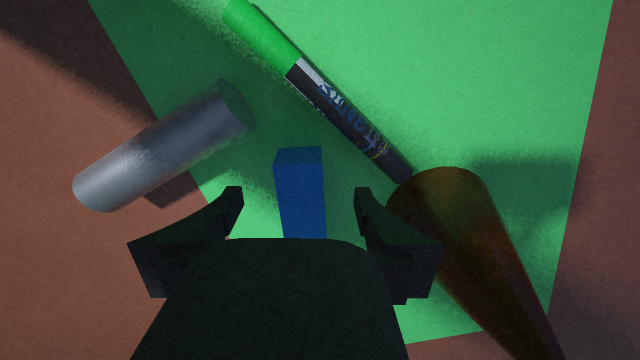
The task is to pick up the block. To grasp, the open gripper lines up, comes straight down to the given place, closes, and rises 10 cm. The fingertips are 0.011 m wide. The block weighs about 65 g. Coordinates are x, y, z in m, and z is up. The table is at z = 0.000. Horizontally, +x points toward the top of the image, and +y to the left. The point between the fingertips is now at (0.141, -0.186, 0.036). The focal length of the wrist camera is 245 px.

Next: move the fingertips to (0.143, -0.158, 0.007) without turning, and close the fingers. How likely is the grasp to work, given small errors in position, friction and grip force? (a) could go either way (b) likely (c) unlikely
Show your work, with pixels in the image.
Open fingertips: (213, 170) and (307, 171)
Their height above the table: 0.007 m
Way in: a finger hits the block at (321, 179).
Answer: c
